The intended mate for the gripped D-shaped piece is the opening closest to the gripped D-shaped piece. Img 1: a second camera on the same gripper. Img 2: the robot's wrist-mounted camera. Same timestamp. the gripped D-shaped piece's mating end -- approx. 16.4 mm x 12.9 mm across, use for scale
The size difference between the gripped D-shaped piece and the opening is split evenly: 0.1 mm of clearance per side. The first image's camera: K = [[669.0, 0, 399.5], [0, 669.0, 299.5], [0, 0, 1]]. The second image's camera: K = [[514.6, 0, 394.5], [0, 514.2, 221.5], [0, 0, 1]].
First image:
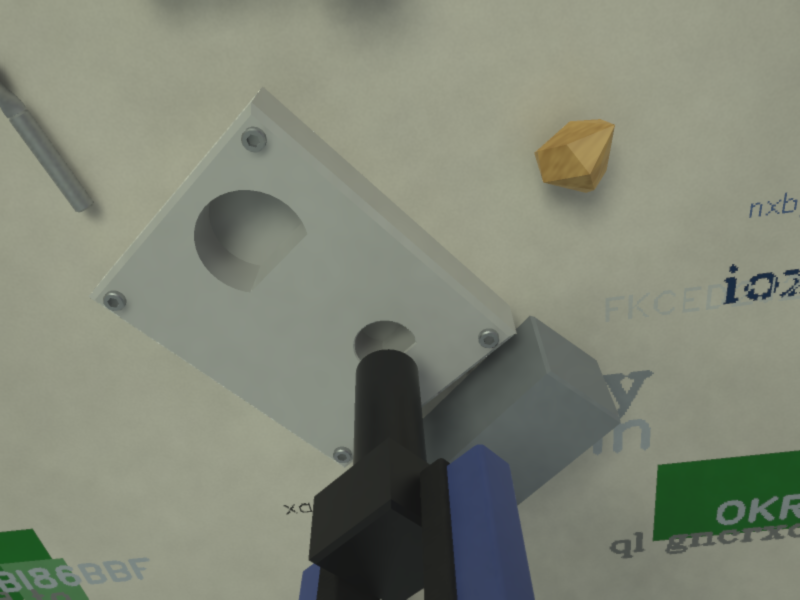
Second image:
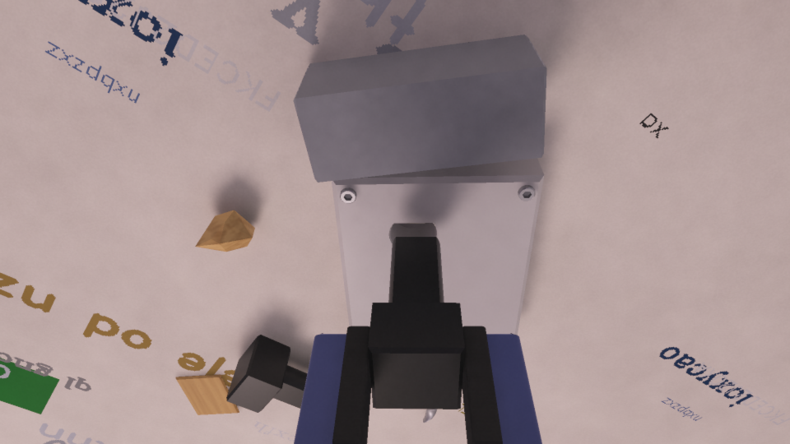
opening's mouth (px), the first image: (385, 347)
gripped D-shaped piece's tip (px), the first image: (387, 374)
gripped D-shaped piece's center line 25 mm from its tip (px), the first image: (389, 443)
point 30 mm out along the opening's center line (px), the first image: (382, 422)
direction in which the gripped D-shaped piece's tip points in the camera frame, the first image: [-0.04, -0.54, 0.84]
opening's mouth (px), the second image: (413, 234)
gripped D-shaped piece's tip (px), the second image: (416, 248)
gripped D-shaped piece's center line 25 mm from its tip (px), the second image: (416, 298)
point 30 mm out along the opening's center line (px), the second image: (414, 294)
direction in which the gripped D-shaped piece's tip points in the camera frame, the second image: [0.03, -0.56, 0.83]
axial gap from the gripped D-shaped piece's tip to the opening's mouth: 10 mm
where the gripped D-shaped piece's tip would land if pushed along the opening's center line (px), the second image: (415, 230)
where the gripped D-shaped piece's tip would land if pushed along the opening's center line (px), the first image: (388, 352)

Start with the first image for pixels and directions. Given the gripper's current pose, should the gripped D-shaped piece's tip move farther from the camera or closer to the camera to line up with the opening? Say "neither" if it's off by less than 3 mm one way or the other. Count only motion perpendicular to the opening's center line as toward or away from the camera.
neither

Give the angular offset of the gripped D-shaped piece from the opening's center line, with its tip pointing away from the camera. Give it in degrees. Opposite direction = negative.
-1

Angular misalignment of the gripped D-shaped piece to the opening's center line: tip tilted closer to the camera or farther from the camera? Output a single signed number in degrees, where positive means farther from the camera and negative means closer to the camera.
-1

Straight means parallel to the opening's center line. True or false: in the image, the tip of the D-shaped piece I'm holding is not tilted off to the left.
False

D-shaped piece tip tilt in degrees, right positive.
-3
